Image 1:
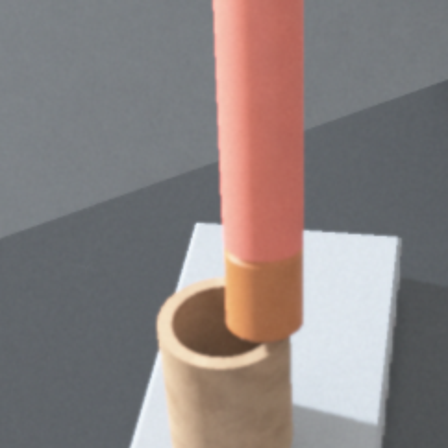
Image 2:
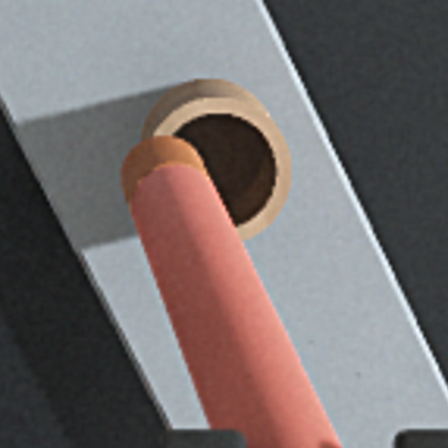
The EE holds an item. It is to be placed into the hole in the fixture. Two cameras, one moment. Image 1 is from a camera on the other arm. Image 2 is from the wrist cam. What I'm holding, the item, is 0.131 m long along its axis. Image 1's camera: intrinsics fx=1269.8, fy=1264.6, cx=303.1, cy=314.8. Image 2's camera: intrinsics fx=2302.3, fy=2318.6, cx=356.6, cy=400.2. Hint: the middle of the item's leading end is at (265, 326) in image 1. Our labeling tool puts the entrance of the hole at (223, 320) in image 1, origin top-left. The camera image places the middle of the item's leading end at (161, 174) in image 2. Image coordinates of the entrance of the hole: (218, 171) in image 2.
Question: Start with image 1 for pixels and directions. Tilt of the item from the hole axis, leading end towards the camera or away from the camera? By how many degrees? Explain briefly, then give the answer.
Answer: If it were straight, the item would be seen about 46° from end-on
It's seen about 57° from end-on
Its back end leans 57 - 46 = 11° away from the camera, so its leading end points towards the camera
=> towards, 11°

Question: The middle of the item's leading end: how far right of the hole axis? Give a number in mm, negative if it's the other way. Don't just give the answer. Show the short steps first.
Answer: Leading end at (265, 326), hole at (223, 320)
Gap along the axis ≈ 2.8 mm
Pushed straight in, it lands at (266, 340)
Its miss has a component of 41.0 px right
Scale that way ≈ 7.22 px/mm
Offset = 41.0 / 7.22 = 5.7 mm
=> 5.7

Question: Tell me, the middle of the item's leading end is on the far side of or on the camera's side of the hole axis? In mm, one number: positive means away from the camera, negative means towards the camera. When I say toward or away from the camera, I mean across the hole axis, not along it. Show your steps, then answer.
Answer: Leading end at (265, 326), hole at (223, 320)
Gap along the axis ≈ 2.8 mm
Pushed straight in, it lands at (266, 340)
Its miss has a component of 22.2 px towards the camera
Scale that way ≈ 4.99 px/mm
Offset = 22.2 / 4.99 = 4.4 mm
=> -4.4

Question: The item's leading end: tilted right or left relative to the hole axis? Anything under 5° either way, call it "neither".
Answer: neither

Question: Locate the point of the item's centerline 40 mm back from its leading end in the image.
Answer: (259, 45)

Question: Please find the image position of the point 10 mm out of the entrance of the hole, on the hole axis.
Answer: (220, 267)

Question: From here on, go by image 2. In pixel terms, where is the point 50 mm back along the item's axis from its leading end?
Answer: (222, 317)

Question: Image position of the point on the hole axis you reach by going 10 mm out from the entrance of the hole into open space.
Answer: (222, 183)

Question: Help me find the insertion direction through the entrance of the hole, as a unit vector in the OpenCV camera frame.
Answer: [-0.11, -0.23, 0.97]

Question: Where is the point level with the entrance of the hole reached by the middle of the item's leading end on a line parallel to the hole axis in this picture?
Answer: (160, 171)
